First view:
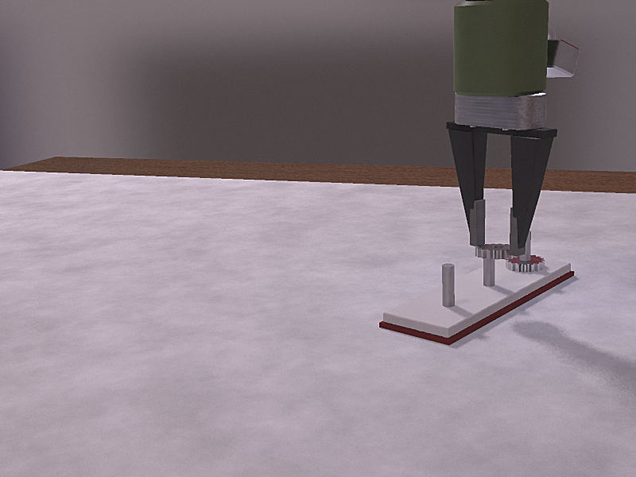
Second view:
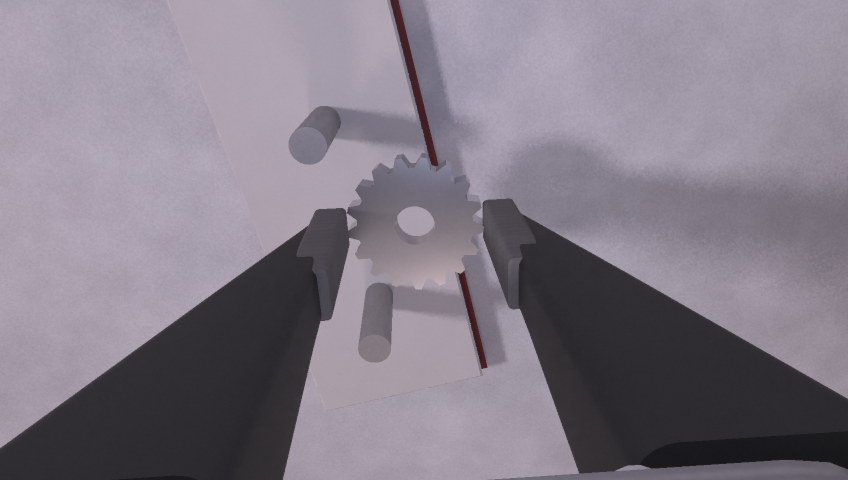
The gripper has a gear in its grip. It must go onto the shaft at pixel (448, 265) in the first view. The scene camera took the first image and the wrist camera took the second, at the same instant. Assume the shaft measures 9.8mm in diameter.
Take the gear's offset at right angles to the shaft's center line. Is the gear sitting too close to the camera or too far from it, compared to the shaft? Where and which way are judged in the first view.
Too far

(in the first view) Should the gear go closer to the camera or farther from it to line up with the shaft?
Closer

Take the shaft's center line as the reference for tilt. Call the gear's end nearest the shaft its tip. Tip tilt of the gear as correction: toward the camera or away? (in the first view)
As correction, the tip should be tilted 6° away from the camera.

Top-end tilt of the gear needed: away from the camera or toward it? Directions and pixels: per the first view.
The top end needs tilting 6° toward the camera.

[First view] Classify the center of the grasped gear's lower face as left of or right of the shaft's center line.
Right
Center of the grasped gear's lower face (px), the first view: (496, 255)
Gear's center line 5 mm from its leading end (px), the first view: (496, 249)
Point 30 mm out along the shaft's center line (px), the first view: (447, 229)
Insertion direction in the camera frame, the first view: [0.05, 0.97, 0.25]
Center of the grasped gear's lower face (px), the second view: (416, 218)
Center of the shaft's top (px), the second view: (374, 348)
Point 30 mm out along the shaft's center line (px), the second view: (368, 416)
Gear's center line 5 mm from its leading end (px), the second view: (415, 223)
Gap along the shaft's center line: 2 mm
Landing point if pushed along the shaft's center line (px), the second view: (416, 215)
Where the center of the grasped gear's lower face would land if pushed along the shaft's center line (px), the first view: (496, 258)

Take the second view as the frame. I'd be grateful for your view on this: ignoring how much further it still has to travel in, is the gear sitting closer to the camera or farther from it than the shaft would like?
closer

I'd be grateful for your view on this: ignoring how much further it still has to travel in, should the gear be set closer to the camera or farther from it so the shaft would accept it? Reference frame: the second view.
farther
